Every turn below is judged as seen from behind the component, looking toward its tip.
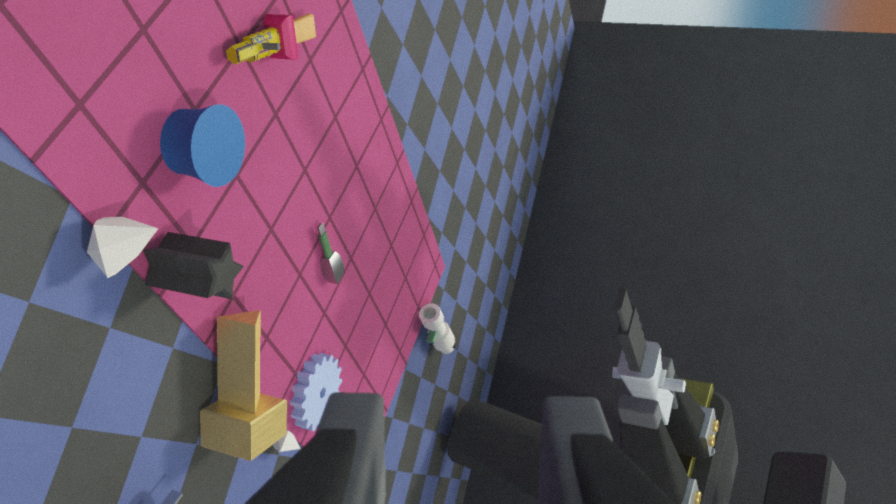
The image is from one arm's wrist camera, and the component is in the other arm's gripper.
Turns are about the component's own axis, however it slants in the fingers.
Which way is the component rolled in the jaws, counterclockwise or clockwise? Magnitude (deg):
3° clockwise
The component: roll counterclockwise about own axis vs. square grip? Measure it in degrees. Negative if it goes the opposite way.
-3
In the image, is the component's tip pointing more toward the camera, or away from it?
Toward
